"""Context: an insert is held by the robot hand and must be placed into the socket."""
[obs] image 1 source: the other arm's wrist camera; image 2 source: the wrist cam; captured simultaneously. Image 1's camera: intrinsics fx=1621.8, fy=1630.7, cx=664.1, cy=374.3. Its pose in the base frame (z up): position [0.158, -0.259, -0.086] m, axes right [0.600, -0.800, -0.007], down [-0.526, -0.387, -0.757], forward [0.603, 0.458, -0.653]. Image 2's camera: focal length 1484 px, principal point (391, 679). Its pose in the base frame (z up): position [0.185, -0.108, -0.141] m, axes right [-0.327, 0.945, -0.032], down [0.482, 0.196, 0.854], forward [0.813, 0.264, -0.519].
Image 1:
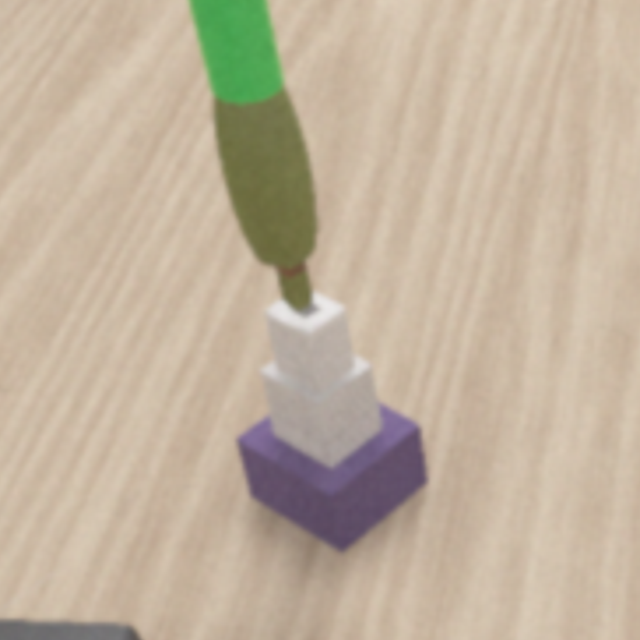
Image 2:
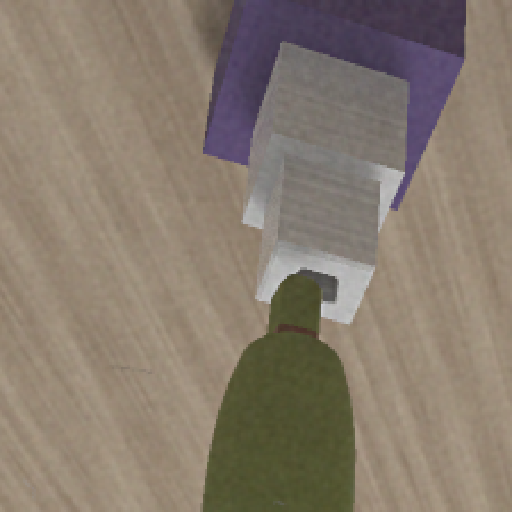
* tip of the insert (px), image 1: (298, 305)
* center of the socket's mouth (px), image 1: (304, 308)
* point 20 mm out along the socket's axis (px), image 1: (285, 208)
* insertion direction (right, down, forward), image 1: [0.01, 0.76, 0.65]
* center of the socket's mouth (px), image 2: (314, 286)
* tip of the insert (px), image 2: (300, 284)
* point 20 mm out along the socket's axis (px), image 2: (301, 437)
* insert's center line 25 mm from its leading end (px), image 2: (281, 474)
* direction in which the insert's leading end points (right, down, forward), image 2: [0.03, -0.83, 0.56]
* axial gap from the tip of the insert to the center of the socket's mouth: 3.2 mm
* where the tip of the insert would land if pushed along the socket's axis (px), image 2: (302, 261)
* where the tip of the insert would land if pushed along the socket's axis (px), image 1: (301, 321)

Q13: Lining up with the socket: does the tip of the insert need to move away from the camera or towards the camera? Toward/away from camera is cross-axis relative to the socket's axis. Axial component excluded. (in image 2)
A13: away

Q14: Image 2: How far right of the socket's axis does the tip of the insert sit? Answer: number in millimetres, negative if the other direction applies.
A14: -1.4

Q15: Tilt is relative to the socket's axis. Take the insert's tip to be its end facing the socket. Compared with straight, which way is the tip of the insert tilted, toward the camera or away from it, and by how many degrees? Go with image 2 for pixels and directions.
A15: Away from the camera, 3°

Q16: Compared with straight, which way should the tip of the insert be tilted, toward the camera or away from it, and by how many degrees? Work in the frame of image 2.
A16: Toward the camera, 3°

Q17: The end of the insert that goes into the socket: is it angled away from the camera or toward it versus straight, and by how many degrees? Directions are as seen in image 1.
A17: Away from the camera, 2°

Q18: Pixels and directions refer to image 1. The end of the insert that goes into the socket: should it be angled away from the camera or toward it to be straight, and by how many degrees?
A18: Toward the camera, 2°

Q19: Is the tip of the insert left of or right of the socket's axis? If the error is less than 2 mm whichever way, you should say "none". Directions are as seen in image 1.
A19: none

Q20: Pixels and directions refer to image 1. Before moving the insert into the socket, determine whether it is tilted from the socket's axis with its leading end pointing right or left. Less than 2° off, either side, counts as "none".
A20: none
